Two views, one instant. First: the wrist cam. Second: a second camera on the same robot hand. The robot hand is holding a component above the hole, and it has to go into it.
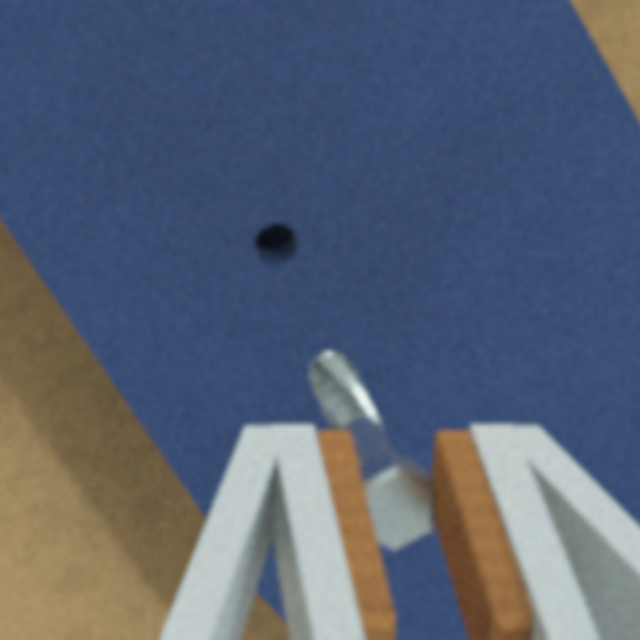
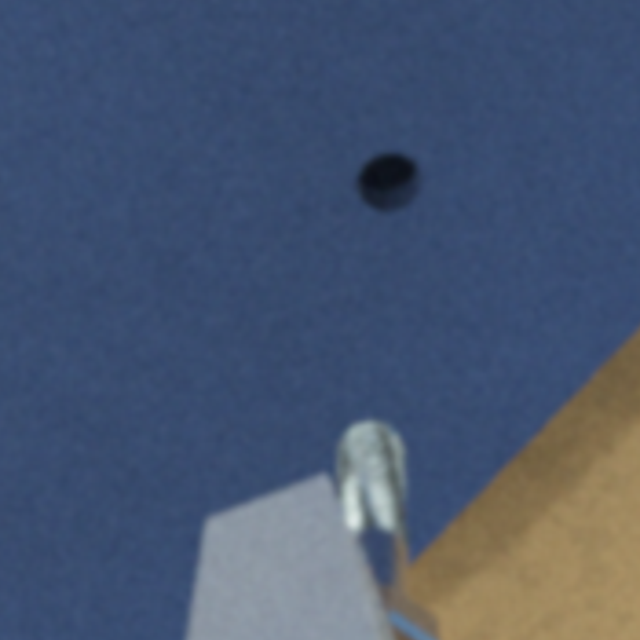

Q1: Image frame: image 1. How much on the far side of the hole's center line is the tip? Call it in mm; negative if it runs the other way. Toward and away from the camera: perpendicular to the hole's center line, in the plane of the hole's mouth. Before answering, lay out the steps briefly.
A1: Image 1: tip at (331, 371), hole at (276, 244)
Image 2: tip at (370, 448), hole at (389, 182)
Let g be the gap along the axis, d the offset away from image 1's camera, and s the offset to the right in image 1
s ≈ 0.7 mm
In image 1 it looks 8.7 mm out along the axis: 0.44 g + 0.9 d = 8.7
In image 2 it looks 11.7 mm out along the axis: 0.44 g - 0.45 d - 0.78 s = 11.7
Solving: g = 25.1 mm, d = -2.6 mm
Answer: -2.6
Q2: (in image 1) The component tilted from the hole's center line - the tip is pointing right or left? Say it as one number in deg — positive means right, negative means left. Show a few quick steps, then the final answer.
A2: Tip at (331, 371)
10 mm back along its center line: (365, 446)
If it were straight, that would be at (359, 452)
The difference has a component of 7.2 px right
At about 16.91 px/mm, that's 7.2 / 16.91 = 0.4 mm
Its back end leans asin(0.4 / 10) = 2° that way, so its tip points left
Answer: -2
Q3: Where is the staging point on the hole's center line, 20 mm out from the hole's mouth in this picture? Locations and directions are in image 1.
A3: (319, 371)
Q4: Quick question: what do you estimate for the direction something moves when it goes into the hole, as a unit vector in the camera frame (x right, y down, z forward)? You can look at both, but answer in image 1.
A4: [-0.03, -0.29, 0.96]
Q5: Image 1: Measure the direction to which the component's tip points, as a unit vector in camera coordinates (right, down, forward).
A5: [-0.06, -0.25, 0.97]
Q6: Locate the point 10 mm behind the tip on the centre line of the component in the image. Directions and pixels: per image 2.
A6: (373, 565)
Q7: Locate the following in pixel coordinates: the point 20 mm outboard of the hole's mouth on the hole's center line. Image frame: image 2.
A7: (419, 367)
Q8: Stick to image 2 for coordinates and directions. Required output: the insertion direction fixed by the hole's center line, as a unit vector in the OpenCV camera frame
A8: [0.08, -0.59, 0.80]
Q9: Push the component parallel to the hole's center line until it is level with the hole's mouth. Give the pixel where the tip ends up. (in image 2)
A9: (339, 205)
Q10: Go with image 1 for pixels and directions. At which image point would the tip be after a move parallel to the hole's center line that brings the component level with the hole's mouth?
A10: (274, 209)
